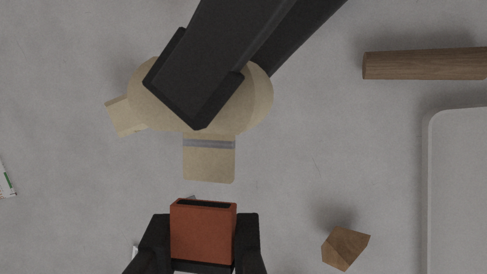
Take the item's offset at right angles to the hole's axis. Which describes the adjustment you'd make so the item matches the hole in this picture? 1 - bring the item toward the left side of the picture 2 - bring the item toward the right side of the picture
1
